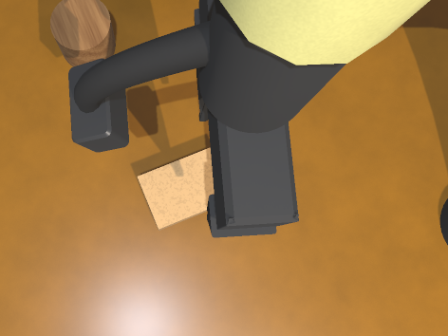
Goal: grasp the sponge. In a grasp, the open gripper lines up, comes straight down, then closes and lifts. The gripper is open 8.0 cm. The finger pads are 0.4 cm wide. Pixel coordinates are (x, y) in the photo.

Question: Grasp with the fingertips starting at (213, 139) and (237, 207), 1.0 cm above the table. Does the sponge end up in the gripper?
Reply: Yes.
